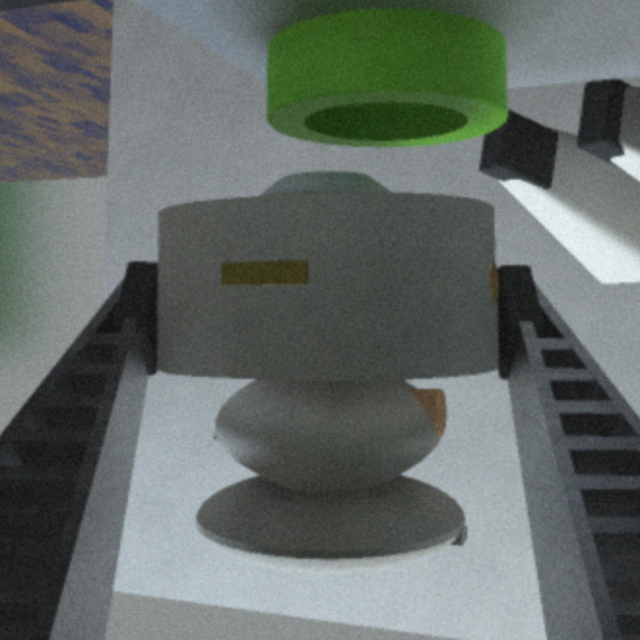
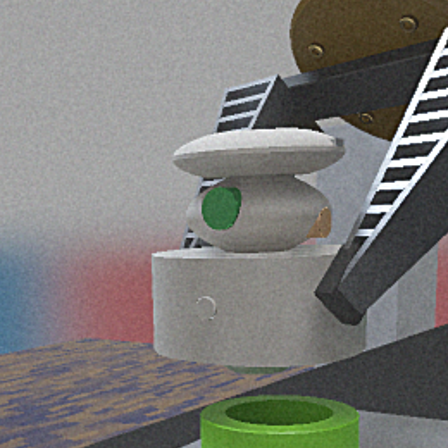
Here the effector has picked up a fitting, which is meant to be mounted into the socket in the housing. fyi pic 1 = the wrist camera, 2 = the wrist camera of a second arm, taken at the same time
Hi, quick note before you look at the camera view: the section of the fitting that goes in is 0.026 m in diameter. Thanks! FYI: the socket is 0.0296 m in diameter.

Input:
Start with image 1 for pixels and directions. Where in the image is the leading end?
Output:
(326, 178)

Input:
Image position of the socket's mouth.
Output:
(385, 123)

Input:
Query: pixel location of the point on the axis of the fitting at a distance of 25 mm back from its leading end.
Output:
(327, 319)

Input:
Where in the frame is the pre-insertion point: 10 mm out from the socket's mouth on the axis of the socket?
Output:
(385, 177)

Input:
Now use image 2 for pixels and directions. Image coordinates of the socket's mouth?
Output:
(278, 411)

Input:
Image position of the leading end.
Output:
(257, 368)

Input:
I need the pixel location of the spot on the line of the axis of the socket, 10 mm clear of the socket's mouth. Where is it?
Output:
(278, 376)

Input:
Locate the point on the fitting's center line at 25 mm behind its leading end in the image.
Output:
(257, 280)

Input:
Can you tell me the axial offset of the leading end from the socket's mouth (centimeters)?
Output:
1.05

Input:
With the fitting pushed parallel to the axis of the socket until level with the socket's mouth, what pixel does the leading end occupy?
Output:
(258, 404)

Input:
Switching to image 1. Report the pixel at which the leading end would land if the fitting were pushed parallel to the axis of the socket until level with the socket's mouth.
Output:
(326, 120)

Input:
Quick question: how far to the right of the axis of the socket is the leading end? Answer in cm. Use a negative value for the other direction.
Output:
-1.05

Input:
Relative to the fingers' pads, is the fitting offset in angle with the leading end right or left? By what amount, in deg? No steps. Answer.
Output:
1° left

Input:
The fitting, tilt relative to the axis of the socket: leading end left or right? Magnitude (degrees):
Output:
1° left

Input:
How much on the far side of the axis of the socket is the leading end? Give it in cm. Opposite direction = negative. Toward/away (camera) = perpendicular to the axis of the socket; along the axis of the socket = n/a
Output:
-0.21

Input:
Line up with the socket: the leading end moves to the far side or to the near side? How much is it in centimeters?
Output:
0.21 cm to the far side

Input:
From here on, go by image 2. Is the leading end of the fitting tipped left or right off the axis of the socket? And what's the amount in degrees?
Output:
0°

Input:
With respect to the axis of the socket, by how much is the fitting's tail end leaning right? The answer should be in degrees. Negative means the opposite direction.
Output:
0
